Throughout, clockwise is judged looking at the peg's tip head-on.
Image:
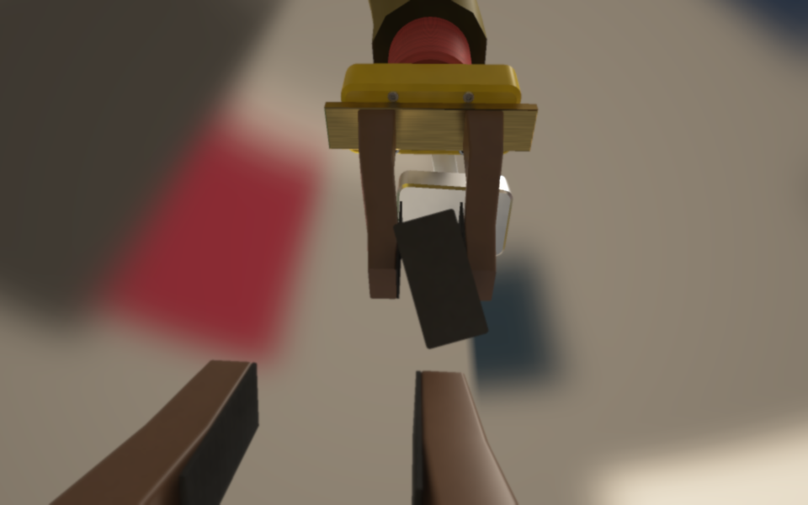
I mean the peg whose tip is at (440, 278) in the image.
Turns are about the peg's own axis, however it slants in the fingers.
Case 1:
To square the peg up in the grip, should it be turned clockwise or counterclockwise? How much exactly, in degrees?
clockwise, 17°
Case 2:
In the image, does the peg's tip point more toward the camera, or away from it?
toward
